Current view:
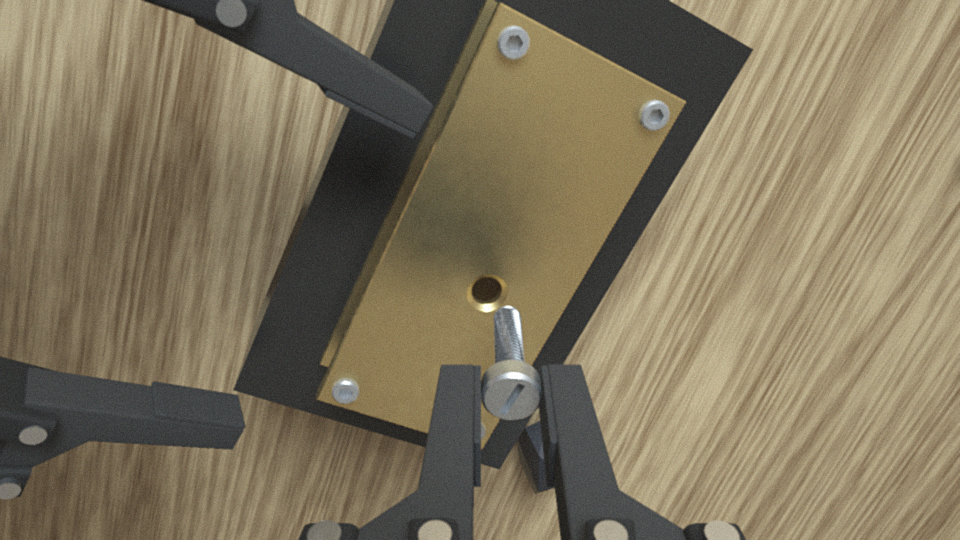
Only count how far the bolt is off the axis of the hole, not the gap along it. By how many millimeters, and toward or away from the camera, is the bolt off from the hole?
1.8 mm away from the camera.
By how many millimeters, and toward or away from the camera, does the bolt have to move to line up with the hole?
1.8 mm toward the camera.
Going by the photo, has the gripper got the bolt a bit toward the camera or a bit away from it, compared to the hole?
A bit away from the camera, 1.8 mm.
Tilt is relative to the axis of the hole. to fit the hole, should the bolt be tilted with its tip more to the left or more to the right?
left
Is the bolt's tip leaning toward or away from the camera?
It's leaning toward the camera.
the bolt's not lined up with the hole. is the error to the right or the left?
to the right
